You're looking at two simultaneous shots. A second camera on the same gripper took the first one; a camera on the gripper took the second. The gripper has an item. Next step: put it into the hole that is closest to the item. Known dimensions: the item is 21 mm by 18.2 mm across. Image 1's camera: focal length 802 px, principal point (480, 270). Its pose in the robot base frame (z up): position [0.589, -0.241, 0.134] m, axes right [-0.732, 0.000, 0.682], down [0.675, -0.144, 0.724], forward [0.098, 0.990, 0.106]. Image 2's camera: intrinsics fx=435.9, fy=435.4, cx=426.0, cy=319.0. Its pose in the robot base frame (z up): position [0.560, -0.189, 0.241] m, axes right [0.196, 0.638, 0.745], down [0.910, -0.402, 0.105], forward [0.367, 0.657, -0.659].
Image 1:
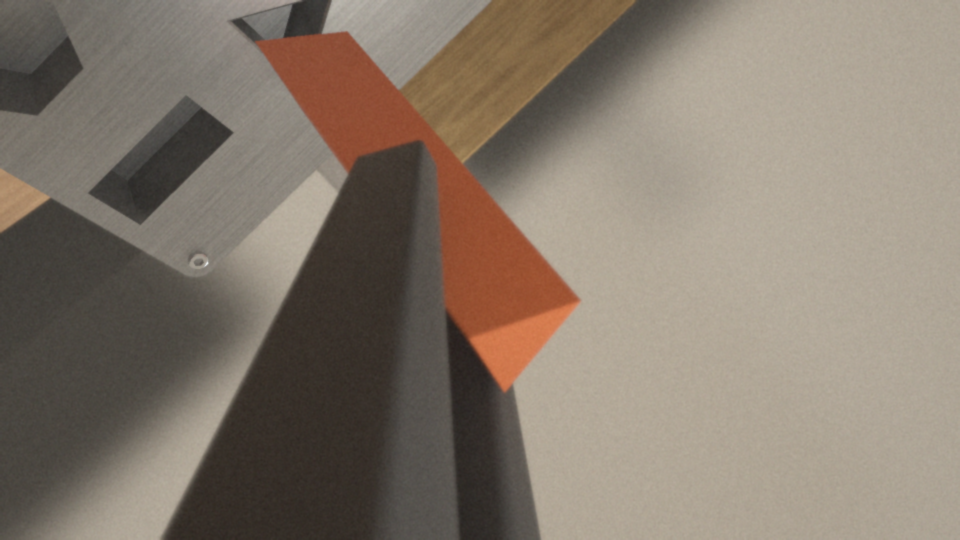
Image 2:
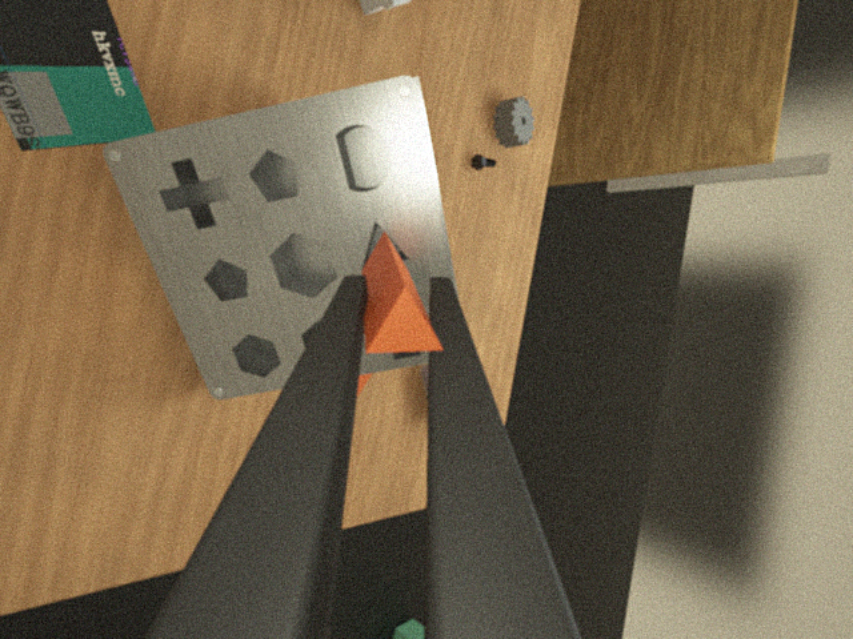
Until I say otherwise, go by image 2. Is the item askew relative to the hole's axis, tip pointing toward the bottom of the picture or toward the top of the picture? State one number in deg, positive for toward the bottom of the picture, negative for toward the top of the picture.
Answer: +1
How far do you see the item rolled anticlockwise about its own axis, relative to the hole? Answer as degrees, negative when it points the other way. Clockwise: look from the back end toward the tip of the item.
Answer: -13
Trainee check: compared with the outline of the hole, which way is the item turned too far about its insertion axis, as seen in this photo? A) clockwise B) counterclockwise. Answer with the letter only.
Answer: A
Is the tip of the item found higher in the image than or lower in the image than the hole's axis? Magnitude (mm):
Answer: lower, 1.0 mm
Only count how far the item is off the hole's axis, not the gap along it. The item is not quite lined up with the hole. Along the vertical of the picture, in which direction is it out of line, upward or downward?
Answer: Downward
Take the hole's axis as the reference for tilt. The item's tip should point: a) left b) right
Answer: b
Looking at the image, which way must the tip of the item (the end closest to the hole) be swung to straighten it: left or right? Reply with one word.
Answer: right
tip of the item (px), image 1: (301, 61)
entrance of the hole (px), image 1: (289, 36)
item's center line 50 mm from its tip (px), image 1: (405, 196)
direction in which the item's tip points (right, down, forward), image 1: [-0.51, -0.65, 0.56]
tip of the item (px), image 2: (384, 257)
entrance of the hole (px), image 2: (382, 250)
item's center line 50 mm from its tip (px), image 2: (393, 288)
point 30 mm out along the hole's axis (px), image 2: (375, 267)
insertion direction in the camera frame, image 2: [0.00, -0.37, 0.93]
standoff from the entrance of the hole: 8.8 mm
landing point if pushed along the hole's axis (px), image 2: (386, 253)
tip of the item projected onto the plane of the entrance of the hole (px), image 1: (290, 45)
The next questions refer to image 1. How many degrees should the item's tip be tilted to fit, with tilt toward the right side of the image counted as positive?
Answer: 5°
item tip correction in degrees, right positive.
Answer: 5
